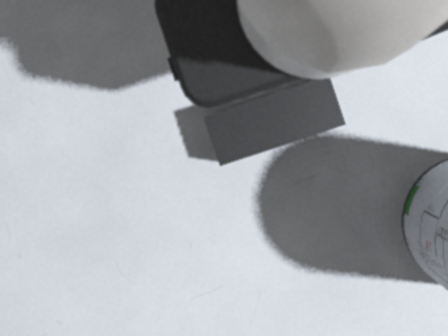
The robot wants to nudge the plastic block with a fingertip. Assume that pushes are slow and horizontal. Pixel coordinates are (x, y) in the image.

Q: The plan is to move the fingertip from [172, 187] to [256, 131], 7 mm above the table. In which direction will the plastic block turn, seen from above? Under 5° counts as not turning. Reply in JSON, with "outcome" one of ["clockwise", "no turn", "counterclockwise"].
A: {"outcome": "no turn"}
